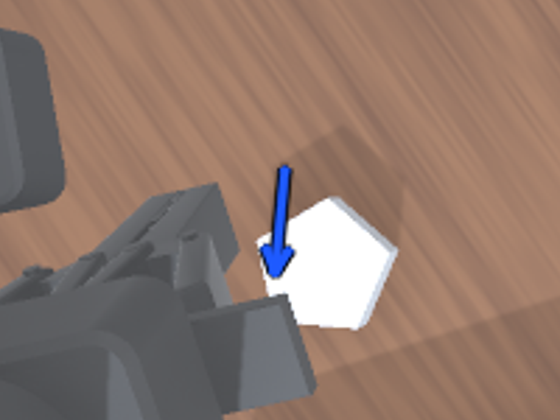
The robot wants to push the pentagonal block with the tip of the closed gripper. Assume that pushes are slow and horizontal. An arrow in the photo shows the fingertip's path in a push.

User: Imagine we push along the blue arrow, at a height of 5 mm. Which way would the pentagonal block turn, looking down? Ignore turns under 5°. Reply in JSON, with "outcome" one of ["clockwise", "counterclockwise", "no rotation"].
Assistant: {"outcome": "counterclockwise"}

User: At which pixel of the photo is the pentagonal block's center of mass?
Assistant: (326, 266)

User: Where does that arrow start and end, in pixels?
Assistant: From (284, 170) to (275, 272)
